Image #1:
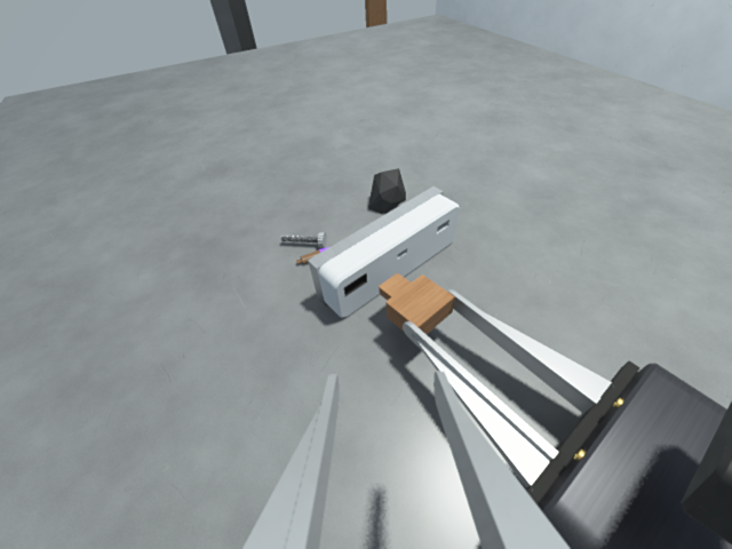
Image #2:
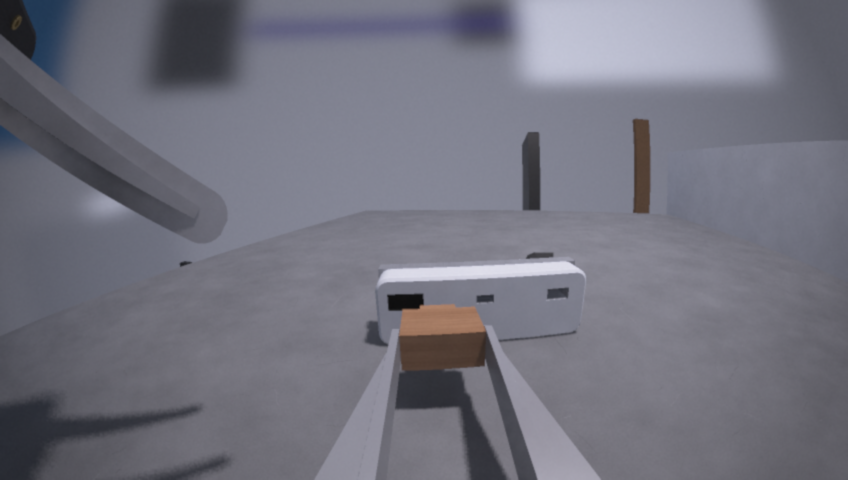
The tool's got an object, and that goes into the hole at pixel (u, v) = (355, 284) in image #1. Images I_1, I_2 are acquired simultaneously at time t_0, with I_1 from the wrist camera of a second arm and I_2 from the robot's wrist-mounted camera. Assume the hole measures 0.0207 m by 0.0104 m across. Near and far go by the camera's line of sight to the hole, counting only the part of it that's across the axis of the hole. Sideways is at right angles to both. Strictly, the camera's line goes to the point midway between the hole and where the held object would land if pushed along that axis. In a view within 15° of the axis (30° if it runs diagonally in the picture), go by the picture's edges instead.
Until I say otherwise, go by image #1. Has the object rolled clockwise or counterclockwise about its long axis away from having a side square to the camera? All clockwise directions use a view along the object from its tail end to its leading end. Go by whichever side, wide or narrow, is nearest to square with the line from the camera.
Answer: clockwise
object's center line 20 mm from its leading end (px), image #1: x=408, y=298
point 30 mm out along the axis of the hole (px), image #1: x=384, y=310
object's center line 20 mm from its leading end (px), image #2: x=439, y=327
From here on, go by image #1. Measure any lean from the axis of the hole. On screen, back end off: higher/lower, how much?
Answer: Higher, 2°
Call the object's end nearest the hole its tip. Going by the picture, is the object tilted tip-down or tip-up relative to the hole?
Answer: tip-down
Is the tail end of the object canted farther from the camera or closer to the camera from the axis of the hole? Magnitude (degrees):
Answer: 2° closer
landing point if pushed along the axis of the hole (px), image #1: x=374, y=272
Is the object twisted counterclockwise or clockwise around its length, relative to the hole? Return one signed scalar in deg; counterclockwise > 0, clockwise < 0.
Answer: 0
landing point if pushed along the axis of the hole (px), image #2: x=436, y=301
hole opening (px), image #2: x=405, y=302
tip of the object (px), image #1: x=388, y=283
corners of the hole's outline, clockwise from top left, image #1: x=343, y=287, x=366, y=272, x=367, y=282, x=345, y=297
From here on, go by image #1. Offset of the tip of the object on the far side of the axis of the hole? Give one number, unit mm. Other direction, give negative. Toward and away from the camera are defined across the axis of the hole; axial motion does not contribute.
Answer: 8.0
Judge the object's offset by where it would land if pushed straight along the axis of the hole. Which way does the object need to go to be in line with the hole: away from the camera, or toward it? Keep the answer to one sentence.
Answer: It needs to go toward the camera.
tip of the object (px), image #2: x=437, y=311
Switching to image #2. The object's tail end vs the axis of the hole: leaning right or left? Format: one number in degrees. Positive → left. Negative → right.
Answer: -1
